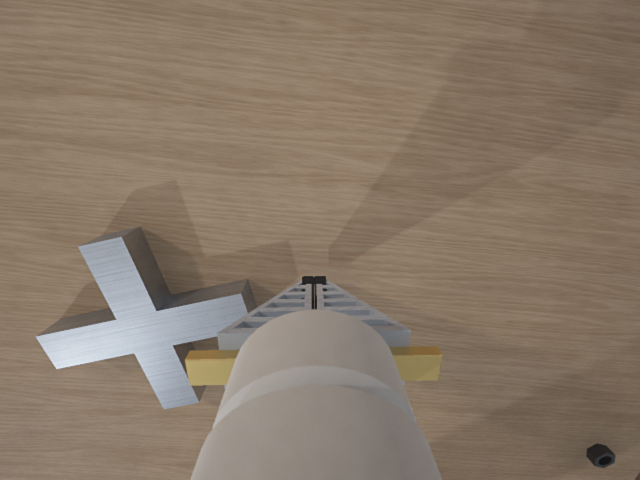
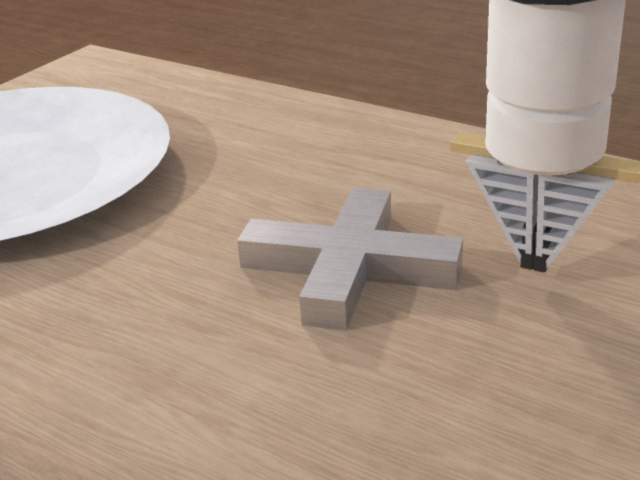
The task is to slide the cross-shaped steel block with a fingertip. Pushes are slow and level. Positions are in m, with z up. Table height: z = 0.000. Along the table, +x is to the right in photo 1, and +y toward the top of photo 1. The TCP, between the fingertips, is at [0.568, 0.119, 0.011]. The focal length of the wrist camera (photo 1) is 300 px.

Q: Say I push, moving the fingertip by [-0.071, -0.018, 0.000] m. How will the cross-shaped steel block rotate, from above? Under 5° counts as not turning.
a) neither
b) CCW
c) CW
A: a

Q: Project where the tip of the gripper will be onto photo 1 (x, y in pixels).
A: [201, 312]

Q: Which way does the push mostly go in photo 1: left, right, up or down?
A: left

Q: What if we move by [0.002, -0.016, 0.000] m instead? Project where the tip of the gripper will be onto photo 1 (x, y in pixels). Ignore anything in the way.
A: [317, 308]

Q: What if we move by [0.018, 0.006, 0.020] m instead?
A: [346, 292]

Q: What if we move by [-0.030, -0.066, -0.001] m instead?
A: [271, 370]

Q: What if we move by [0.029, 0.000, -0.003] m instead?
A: [359, 282]
